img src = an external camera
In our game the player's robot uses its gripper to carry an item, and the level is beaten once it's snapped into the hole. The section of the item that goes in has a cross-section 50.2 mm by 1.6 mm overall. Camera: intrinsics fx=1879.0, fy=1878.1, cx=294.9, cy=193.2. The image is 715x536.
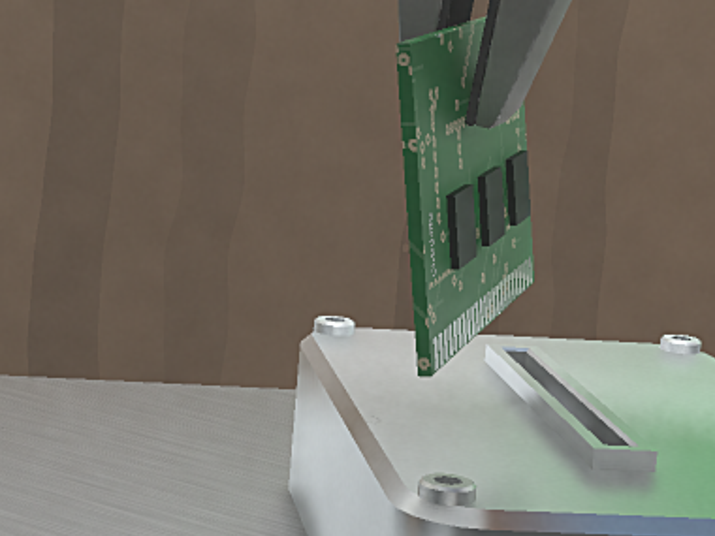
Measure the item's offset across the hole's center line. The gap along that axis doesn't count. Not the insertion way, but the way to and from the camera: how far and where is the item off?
15.8 mm too close to the camera
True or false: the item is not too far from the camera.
True
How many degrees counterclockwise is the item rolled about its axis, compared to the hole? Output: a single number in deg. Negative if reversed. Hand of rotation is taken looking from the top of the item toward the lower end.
-27
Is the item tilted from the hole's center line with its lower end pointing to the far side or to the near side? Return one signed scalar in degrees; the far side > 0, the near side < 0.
2
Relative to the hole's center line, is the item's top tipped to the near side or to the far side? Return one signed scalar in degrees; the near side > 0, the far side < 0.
2
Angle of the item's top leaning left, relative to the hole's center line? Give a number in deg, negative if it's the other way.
9
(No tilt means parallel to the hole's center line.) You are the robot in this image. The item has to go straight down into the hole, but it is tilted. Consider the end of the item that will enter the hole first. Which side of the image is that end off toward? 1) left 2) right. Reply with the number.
2
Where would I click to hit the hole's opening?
[562, 391]
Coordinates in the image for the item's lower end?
[482, 325]
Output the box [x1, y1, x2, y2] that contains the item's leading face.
[419, 284, 533, 376]
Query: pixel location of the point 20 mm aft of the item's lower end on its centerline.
[472, 163]
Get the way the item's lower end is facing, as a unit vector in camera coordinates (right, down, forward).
[0.07, 0.99, 0.15]
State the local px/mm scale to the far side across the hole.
1.7
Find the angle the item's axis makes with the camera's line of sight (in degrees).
77
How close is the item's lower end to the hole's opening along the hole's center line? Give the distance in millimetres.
10.6 mm
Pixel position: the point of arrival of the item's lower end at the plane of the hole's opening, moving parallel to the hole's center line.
[474, 410]
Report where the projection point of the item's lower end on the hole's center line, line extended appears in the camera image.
[570, 311]
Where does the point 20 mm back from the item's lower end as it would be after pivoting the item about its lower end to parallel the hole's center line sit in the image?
[497, 163]
